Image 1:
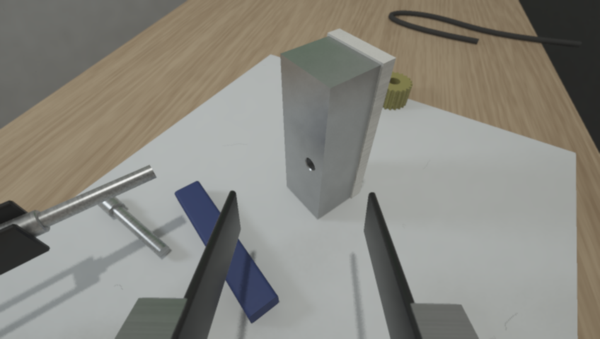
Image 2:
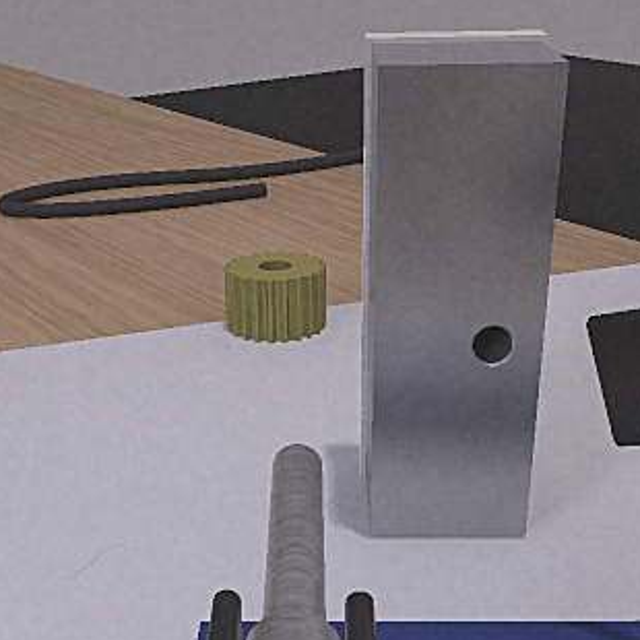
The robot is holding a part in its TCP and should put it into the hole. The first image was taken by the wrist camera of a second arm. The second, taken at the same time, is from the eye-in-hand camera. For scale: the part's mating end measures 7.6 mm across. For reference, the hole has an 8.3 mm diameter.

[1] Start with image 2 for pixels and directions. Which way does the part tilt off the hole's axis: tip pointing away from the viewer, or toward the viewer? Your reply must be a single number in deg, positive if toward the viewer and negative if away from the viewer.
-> -1.6
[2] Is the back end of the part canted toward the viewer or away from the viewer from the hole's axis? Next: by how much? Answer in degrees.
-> Toward, 1.6°
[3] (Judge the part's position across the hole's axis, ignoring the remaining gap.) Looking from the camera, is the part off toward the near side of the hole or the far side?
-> Near side
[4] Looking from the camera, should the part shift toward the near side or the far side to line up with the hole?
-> Far side
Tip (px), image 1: [153, 171]
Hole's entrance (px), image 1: [309, 164]
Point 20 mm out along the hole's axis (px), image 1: [281, 181]
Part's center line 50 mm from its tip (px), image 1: [41, 221]
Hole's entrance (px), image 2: [493, 345]
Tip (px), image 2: [297, 466]
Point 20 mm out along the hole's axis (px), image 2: [506, 382]
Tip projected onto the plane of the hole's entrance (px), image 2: [303, 307]
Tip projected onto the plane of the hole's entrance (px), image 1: [270, 117]
